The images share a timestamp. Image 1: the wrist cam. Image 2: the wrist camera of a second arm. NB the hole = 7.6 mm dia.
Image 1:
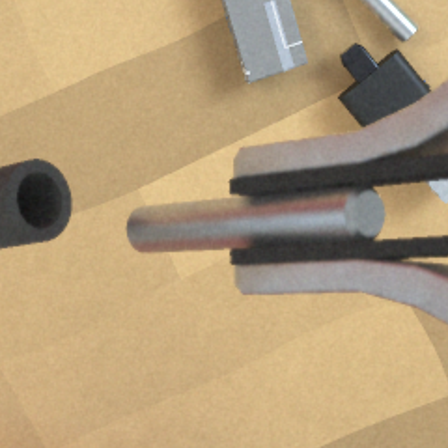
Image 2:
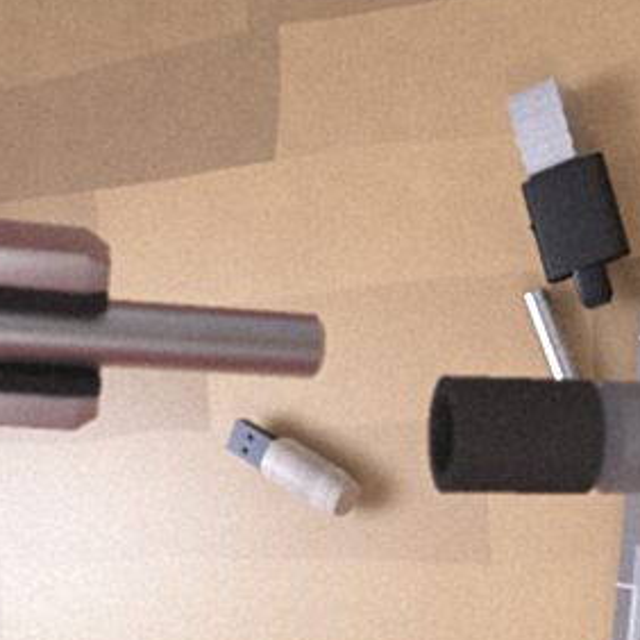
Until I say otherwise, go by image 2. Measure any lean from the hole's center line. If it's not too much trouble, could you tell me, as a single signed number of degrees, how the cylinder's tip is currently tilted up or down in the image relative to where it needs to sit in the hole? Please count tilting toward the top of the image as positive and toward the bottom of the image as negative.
-2°
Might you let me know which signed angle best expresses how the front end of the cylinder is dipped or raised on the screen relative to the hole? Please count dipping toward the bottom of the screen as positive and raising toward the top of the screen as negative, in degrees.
+2°
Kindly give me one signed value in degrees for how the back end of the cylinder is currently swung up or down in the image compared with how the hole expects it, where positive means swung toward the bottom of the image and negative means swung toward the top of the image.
-2°
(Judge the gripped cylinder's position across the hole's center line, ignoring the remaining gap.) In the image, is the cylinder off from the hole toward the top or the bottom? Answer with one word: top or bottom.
top
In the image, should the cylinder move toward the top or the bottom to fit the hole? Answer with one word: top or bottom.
bottom
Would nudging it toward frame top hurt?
Yes
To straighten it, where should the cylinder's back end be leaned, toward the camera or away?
It should be leaned away from the camera.
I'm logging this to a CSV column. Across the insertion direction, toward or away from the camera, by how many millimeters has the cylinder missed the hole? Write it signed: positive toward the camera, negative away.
-5.1
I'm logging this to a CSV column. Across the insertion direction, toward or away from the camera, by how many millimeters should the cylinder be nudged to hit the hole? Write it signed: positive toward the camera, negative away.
5.1
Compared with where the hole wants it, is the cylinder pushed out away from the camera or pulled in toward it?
Pushed out
